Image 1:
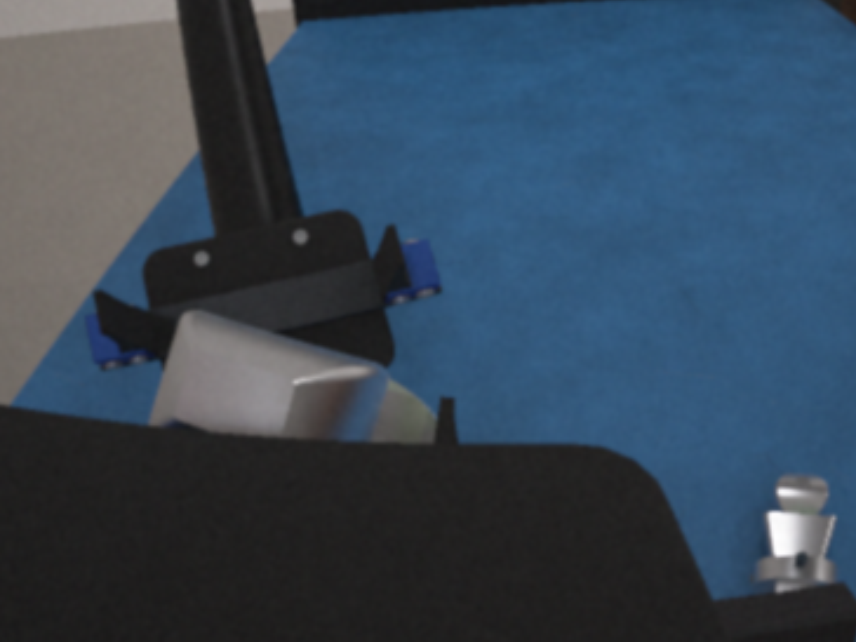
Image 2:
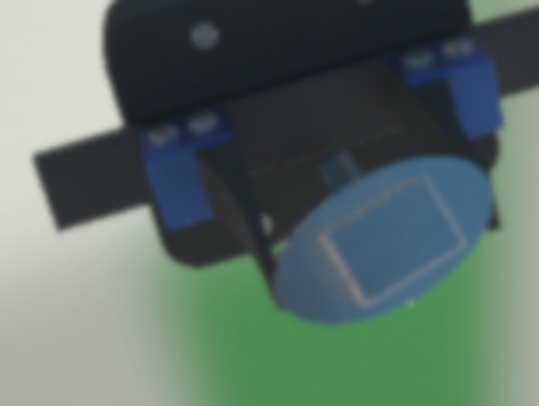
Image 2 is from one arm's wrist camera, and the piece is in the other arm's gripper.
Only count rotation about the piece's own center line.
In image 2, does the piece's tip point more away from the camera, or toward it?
toward

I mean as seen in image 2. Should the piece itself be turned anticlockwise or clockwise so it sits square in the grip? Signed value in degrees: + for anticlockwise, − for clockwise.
-13.7

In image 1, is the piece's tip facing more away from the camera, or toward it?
away

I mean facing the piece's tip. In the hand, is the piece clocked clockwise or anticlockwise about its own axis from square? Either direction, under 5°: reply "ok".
anticlockwise

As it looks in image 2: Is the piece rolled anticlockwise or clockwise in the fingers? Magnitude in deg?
anticlockwise, 13.7°

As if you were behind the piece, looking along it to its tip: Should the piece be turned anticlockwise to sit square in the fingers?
yes
